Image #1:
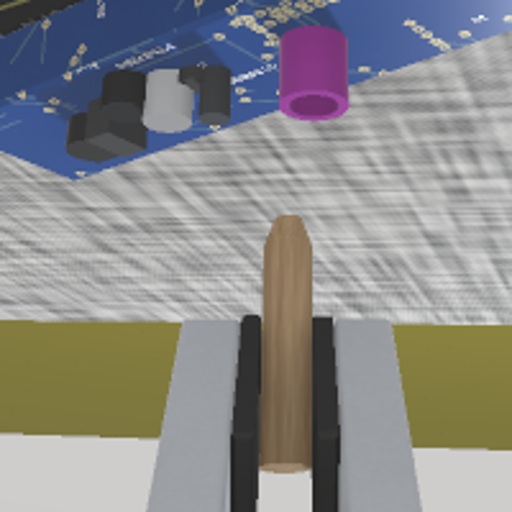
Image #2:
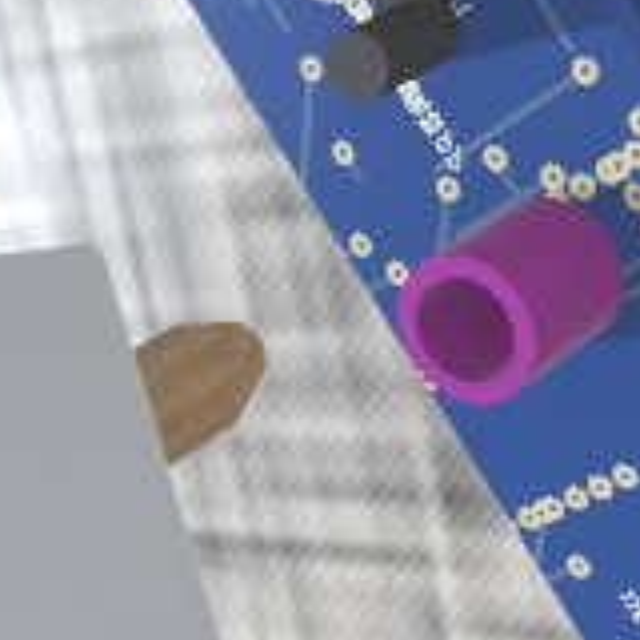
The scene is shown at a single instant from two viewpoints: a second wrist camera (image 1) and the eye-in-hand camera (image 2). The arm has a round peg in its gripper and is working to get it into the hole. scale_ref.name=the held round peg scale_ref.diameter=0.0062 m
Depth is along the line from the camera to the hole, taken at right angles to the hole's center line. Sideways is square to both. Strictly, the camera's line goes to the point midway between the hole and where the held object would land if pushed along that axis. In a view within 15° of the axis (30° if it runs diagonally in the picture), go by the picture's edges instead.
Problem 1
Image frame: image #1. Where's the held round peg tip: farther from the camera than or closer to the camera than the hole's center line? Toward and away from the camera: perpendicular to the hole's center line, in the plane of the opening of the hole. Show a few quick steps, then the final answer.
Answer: Image #1: tip at (288, 219), hole at (313, 106)
Image #2: tip at (241, 351), hole at (464, 330)
Let g be the gap along the axis, d the offset away from image #1's camera, and s the offset to the right in image #1
s ≈ -3.1 mm
In image #1 it looks 14.5 mm out along the axis: 0.9 g + 0.44 d = 14.5
In image #2 it looks -5.8 mm across the axis (down is positive): -0.68 d + 0.74 s = -5.8
Solving: g = 13.6 mm, d = 5.2 mm
Final answer: farther

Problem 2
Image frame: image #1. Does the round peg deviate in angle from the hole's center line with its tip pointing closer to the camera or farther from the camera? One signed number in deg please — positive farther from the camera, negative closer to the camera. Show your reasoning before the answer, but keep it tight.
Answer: Tip at (288, 219)
30 mm back along its center line: (285, 460)
If it were straight, that would be at (285, 460)
The difference has a component of 0.0 px closer to the camera
At about 1.72 px/mm, that's 0.0 / 1.72 = 0.0 mm
Its back end leans asin(0.0 / 30) = 0° that way
Final answer: 0

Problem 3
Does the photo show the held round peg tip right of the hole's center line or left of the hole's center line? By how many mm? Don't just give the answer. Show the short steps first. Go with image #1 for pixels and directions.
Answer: Tip at (288, 219), hole at (313, 106)
Gap along the axis ≈ 13.6 mm
Pushed straight in, it lands at (289, 123)
Its miss has a component of 23.9 px left
Scale that way ≈ 7.65 px/mm
Offset = 23.9 / 7.65 = 3.1 mm
Final answer: left, 3.1 mm
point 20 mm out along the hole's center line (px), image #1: (313, 253)
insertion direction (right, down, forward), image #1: [-0.01, -0.88, 0.47]
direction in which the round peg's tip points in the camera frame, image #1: [-0.01, -0.88, 0.47]
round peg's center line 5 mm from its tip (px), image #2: (182, 388)
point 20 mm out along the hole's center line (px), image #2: (246, 478)
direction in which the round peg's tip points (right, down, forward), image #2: [0.71, -0.44, 0.55]
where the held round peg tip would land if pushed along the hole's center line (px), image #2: (387, 260)

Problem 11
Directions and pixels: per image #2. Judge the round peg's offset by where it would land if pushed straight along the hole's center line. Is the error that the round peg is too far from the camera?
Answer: Yes
